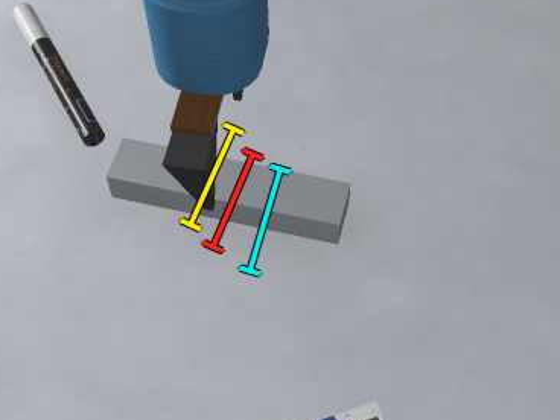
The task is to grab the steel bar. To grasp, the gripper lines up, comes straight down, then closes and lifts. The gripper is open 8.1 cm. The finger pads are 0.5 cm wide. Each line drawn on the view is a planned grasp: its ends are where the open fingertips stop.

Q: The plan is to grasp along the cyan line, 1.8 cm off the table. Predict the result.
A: It swings in the fingers, since they grip too far from its center of mass.
